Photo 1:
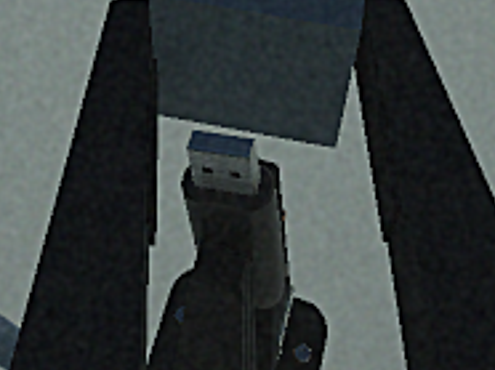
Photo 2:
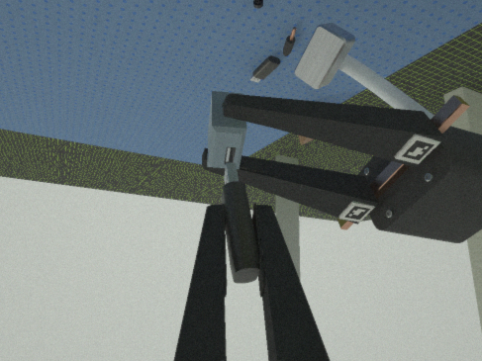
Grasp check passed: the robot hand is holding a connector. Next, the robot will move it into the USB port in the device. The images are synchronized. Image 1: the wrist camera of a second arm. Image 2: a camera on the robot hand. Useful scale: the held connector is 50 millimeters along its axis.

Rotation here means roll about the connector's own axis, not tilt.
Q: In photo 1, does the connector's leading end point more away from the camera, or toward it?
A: Toward
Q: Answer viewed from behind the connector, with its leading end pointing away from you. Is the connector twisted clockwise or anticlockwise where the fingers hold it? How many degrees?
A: Clockwise, 3 degrees
